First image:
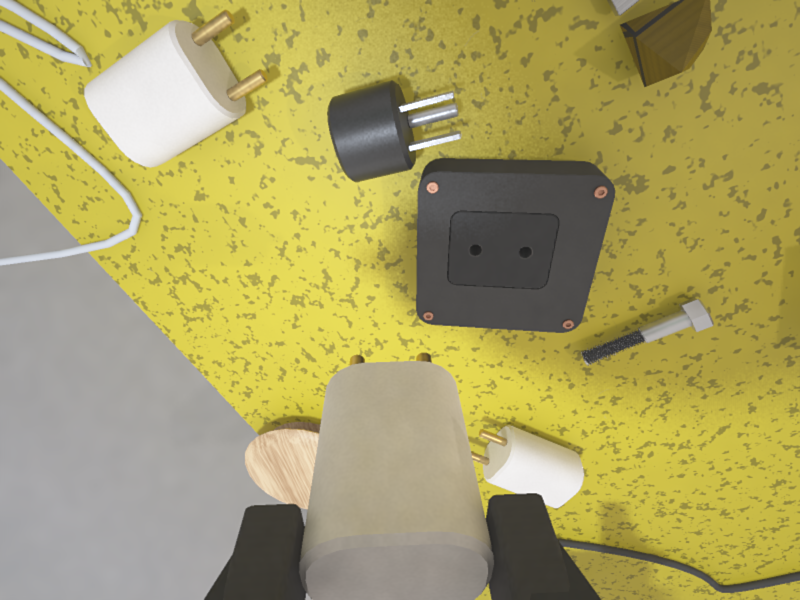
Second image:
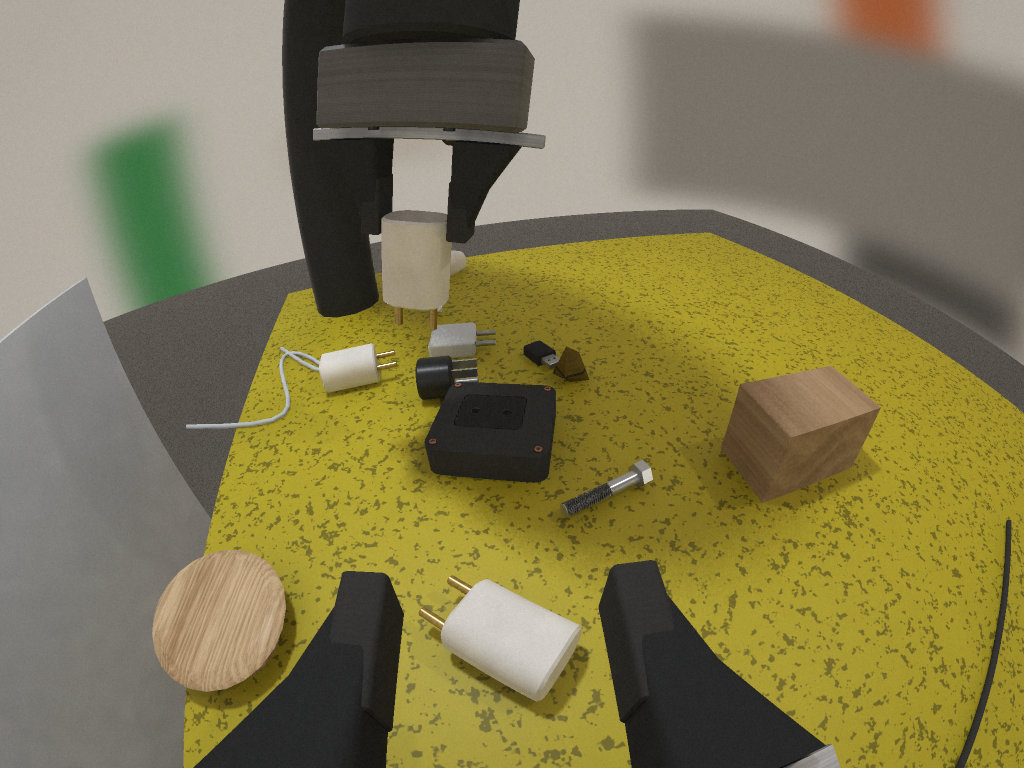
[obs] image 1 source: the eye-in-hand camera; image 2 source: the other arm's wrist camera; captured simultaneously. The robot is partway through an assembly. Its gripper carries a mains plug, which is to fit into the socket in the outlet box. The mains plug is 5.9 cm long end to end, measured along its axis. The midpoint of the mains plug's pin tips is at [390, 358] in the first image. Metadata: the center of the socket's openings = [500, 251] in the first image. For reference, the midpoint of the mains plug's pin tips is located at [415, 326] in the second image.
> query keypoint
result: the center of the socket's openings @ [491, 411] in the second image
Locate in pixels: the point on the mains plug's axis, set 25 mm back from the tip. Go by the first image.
[392, 425]

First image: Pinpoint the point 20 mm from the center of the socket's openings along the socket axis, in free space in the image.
[504, 276]

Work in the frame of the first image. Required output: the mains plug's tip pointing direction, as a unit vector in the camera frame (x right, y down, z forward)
[-0.04, -0.53, 0.85]

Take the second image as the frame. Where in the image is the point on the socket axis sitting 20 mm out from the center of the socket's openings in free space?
[488, 383]

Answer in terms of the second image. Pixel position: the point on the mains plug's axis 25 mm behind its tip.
[415, 282]

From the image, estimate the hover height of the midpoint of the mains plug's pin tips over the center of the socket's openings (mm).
59

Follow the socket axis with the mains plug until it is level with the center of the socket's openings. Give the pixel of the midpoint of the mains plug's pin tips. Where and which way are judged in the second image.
[432, 415]

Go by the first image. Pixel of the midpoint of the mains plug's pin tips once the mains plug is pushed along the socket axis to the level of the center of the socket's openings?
[410, 264]

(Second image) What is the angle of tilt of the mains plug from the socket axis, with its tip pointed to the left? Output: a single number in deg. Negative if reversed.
9

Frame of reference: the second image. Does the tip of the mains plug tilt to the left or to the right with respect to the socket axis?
Left

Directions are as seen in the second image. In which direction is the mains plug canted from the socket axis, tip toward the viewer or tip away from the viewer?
Away

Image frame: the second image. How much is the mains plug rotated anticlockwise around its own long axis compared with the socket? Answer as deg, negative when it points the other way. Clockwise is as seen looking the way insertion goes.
0

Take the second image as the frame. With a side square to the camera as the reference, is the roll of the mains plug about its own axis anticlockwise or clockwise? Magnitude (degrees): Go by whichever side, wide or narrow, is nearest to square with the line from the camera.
20° clockwise

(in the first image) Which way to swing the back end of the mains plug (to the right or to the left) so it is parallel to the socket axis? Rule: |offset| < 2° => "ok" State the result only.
Left

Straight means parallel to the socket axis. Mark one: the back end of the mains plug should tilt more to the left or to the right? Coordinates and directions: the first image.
left
